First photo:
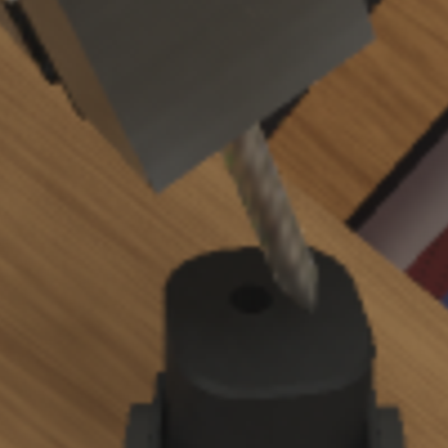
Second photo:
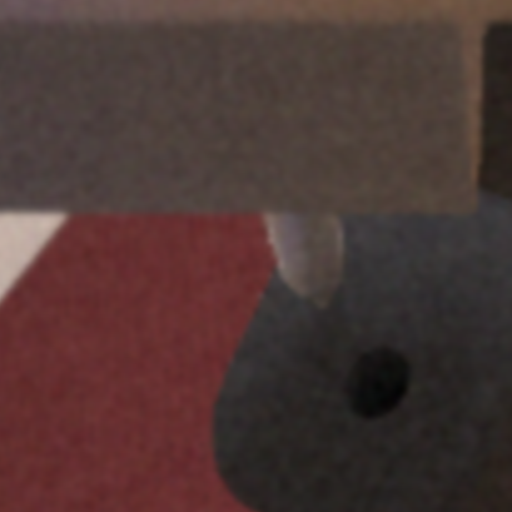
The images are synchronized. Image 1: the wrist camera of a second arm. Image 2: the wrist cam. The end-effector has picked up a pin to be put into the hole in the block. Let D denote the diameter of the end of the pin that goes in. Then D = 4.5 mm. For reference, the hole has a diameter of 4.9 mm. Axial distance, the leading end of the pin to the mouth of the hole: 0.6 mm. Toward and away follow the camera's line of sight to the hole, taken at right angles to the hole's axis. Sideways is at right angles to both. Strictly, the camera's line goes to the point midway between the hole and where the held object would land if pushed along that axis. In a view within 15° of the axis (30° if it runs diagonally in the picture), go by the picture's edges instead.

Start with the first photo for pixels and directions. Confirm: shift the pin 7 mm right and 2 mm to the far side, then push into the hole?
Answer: Not yet. That move goes the wrong way. Tilt the pin's back end 17° right and 13° to the far side, pivoting on its tip. Move the pin 7 mm left and 2 mm to the far side. Then guide it straight in.
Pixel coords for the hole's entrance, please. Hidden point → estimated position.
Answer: [250, 298]
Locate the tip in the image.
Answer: [311, 312]
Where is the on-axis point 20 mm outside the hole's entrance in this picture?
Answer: [256, 156]
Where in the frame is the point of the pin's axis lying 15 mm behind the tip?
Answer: [277, 231]
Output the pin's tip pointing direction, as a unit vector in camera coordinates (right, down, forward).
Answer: [0.31, 0.56, 0.77]
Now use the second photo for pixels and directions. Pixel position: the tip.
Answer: [324, 303]
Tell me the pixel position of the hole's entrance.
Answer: [376, 382]
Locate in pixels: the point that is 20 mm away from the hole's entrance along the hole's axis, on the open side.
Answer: [229, 260]
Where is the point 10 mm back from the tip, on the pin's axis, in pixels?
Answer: [307, 239]
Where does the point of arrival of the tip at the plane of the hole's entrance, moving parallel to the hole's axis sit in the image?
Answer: [328, 307]
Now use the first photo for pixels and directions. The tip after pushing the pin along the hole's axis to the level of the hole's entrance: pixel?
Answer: [311, 316]
